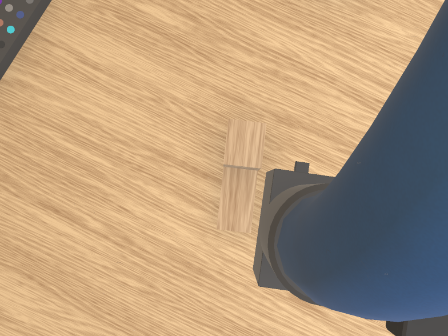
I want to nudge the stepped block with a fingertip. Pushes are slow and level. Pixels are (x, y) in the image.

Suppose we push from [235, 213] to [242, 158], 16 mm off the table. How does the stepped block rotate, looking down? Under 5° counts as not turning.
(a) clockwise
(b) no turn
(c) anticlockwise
b
